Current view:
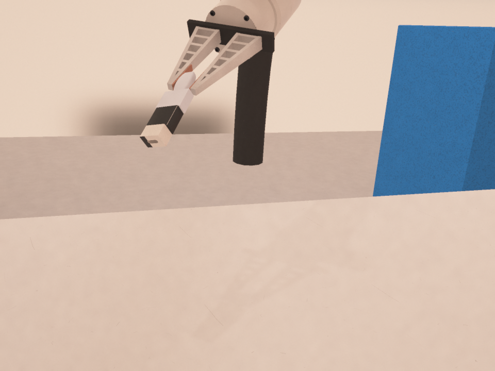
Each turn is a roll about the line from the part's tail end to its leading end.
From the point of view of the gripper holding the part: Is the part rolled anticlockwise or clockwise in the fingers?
Clockwise
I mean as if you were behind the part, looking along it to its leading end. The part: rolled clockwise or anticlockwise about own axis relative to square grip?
Clockwise
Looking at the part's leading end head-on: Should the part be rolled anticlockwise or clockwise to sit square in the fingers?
Clockwise
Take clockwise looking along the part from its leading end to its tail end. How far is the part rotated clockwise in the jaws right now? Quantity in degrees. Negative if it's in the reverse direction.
-16.5
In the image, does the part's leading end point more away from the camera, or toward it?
Toward
